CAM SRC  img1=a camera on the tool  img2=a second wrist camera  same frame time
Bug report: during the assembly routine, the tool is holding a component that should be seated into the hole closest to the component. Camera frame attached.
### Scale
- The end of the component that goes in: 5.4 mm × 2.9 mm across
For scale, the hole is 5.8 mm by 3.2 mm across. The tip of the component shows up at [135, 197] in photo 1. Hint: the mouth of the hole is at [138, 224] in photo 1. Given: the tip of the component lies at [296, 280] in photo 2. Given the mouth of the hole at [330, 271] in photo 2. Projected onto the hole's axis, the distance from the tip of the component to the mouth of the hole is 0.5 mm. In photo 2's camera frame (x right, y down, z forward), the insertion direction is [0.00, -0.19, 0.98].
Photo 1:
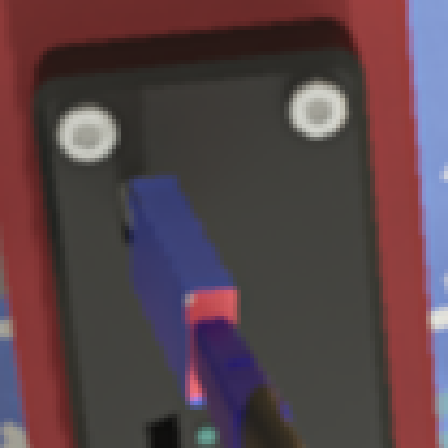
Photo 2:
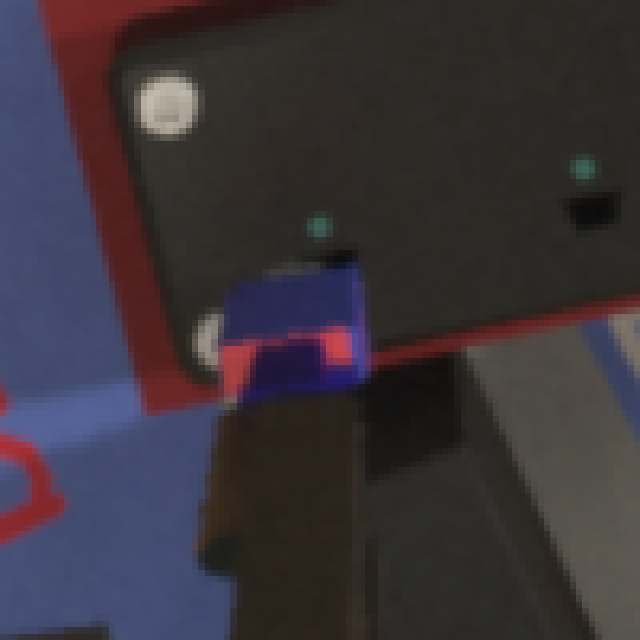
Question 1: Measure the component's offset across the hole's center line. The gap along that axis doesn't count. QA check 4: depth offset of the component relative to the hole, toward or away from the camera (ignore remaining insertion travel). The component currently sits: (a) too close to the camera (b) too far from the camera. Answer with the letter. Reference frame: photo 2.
b
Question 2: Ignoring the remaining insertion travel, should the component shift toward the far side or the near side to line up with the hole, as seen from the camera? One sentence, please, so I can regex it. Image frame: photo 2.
It should shift toward the near side.
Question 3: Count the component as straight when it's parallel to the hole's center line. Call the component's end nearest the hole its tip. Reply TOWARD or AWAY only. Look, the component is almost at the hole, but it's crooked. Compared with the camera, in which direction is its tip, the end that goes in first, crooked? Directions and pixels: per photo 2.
AWAY
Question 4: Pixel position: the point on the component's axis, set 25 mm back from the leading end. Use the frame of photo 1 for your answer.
[187, 298]
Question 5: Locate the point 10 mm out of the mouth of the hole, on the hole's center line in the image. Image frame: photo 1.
[140, 262]
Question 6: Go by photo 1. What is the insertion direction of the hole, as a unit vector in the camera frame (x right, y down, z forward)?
[-0.11, -0.30, 0.95]
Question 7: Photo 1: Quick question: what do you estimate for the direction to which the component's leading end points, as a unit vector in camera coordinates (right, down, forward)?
[-0.28, -0.32, 0.90]
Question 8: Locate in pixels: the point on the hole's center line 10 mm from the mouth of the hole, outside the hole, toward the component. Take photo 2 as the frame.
[330, 311]
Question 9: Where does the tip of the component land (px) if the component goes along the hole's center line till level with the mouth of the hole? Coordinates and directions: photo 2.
[296, 278]
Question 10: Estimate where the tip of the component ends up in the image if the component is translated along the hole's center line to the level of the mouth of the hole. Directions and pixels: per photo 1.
[135, 195]
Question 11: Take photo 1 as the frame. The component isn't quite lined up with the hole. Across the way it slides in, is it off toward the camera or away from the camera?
toward
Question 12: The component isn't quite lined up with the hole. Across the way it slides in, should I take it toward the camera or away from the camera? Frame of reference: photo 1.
away
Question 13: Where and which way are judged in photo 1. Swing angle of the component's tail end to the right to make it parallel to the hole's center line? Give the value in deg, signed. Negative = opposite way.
-10
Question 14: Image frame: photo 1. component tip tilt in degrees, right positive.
-10
